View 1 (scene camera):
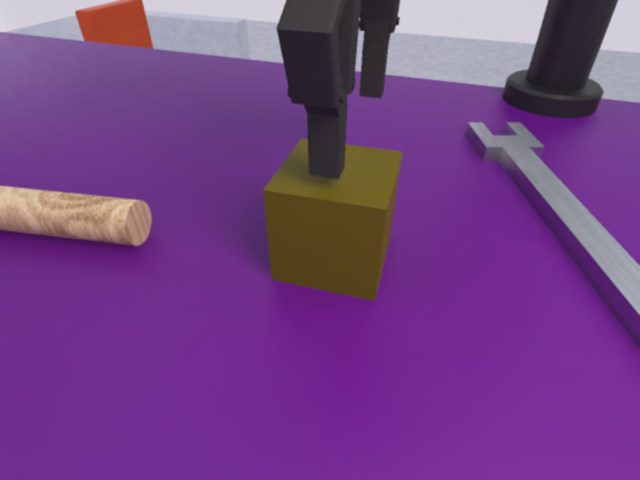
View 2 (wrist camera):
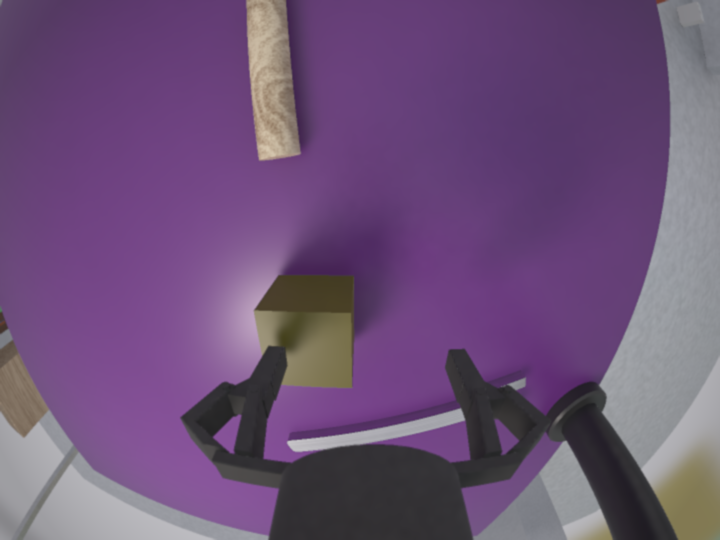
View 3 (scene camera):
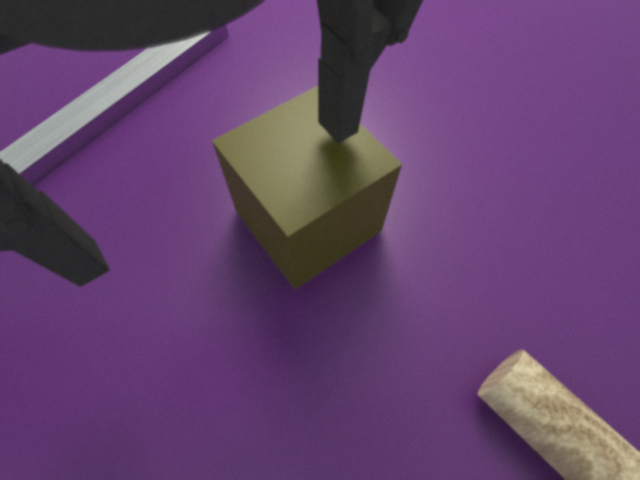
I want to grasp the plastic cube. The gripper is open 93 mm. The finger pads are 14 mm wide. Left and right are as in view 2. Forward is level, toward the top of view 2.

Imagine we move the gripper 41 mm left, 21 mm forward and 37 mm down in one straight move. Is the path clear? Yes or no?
No

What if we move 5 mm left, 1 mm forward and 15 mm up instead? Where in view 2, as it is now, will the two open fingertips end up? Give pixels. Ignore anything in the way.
(270, 370) and (443, 374)

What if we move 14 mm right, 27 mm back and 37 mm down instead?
(320, 355) and (447, 356)

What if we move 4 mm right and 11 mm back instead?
(295, 371) and (450, 372)

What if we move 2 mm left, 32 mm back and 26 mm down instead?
(297, 369) and (428, 371)

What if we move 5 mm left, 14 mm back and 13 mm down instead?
(286, 361) and (431, 364)

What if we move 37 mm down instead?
(298, 323) and (433, 326)
